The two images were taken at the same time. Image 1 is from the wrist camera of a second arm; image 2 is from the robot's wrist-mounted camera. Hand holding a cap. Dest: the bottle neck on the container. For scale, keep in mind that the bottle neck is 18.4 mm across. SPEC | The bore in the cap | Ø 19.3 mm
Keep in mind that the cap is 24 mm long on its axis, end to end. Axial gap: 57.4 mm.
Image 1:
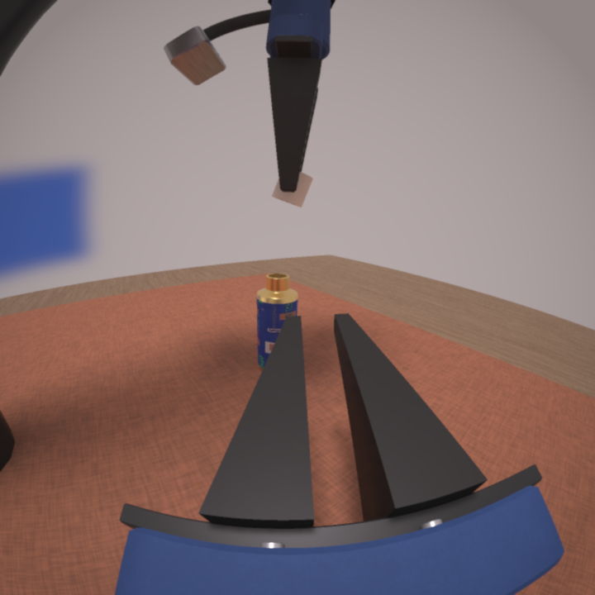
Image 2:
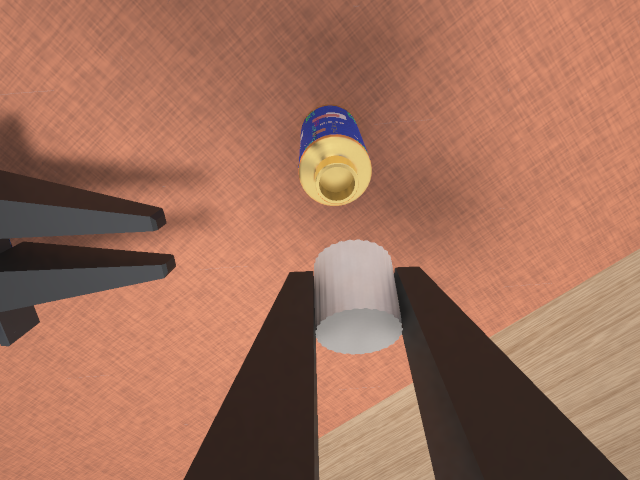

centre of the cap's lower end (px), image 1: (286, 201)
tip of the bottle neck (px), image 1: (277, 275)
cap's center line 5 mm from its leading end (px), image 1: (289, 195)
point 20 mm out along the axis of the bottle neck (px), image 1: (278, 250)
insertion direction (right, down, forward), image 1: [-0.04, 0.95, 0.30]
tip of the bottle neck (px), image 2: (337, 184)
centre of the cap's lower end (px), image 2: (352, 265)
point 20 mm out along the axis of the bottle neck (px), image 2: (339, 203)
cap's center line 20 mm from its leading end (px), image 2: (357, 321)
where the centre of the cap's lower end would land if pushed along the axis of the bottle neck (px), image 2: (341, 194)
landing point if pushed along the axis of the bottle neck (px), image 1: (284, 275)
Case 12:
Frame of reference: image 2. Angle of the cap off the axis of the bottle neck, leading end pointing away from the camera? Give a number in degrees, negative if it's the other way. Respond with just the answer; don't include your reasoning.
-19
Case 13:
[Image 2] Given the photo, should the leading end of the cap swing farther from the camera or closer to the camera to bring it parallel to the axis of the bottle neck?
farther
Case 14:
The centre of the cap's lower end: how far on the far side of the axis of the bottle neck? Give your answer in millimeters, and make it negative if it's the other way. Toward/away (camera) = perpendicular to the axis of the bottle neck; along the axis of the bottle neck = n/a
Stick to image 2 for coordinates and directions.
+5
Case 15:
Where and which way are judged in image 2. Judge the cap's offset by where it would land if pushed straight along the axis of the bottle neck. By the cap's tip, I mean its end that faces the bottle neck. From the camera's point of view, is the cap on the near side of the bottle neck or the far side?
The far side.
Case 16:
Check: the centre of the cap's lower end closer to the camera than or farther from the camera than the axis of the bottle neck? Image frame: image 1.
farther
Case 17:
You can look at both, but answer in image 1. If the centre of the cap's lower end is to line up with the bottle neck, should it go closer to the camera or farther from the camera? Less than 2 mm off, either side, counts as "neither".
neither
